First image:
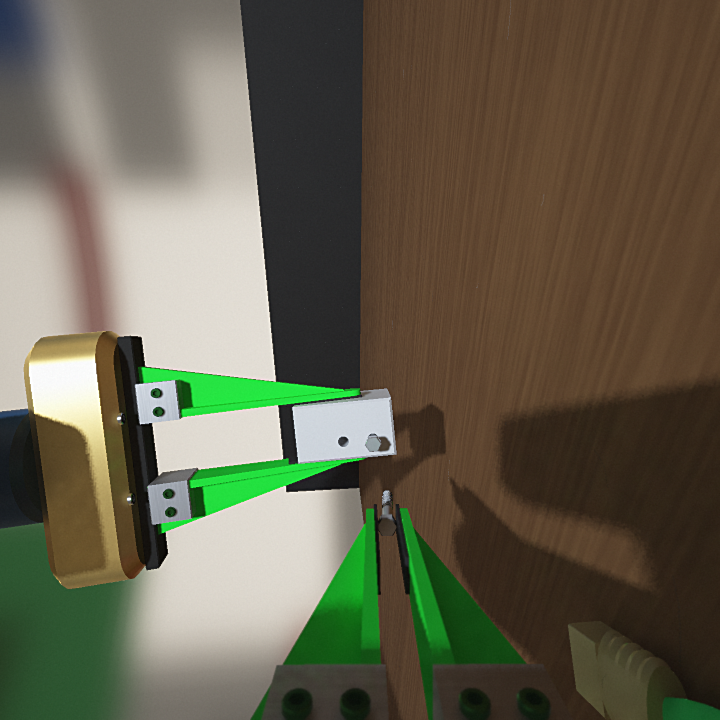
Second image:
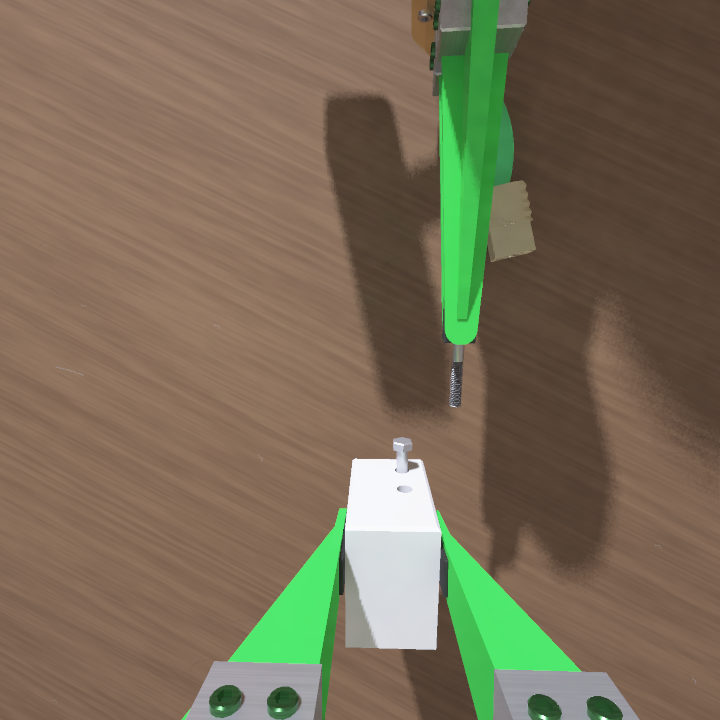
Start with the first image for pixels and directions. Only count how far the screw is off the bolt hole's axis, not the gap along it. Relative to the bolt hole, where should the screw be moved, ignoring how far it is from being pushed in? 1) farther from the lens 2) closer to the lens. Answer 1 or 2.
2
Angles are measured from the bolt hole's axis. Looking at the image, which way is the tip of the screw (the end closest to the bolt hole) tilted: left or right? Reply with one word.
right
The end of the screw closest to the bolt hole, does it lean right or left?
It leans right.
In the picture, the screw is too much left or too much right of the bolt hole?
Too much right
